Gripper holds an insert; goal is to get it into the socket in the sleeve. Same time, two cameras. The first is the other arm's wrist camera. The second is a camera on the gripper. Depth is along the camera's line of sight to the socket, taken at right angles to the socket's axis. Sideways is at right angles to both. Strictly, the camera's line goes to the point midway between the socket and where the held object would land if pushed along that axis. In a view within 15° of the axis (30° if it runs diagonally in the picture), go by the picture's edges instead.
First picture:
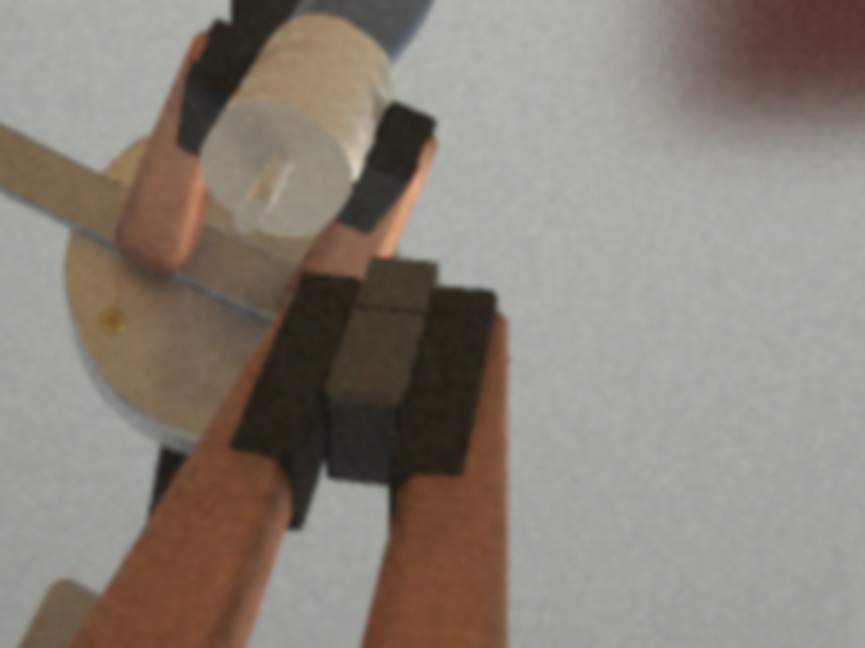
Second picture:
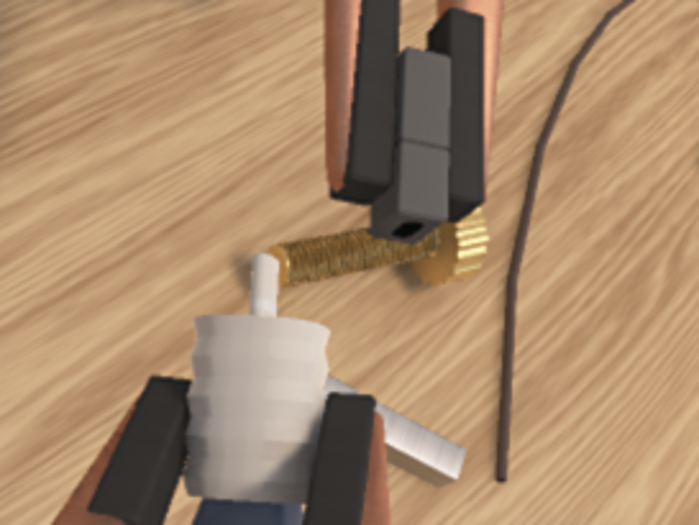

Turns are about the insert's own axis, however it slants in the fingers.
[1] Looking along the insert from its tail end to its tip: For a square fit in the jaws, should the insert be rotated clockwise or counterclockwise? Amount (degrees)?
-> Clockwise, 9°
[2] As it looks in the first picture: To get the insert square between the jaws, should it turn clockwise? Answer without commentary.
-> No
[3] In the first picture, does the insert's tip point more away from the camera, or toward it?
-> Toward
